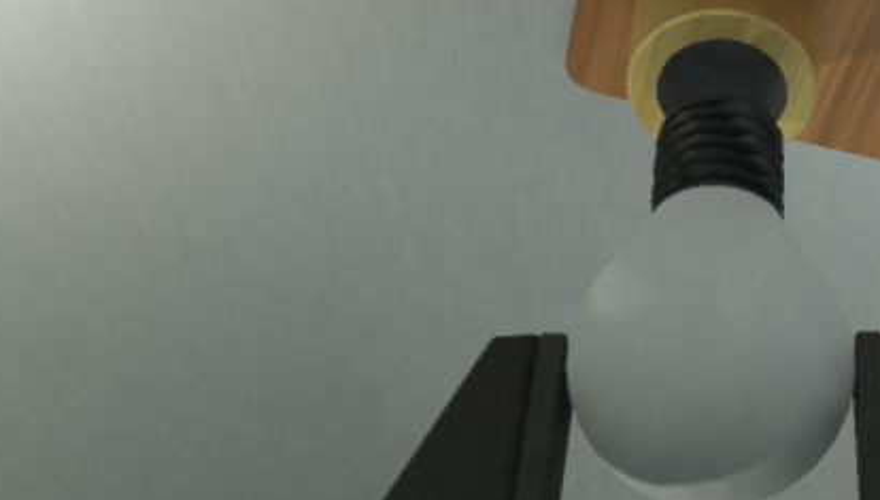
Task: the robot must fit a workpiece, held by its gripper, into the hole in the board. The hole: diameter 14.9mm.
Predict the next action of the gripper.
It's lined up and straight, so slide it straight in.
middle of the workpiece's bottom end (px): (720, 141)
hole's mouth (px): (722, 94)
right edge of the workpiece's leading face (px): (781, 144)
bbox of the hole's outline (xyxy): [656, 38, 787, 144]
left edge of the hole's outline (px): (656, 90)
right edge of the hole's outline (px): (787, 97)
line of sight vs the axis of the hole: 39 degrees
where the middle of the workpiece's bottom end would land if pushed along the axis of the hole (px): (722, 94)
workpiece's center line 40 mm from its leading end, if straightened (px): (707, 456)
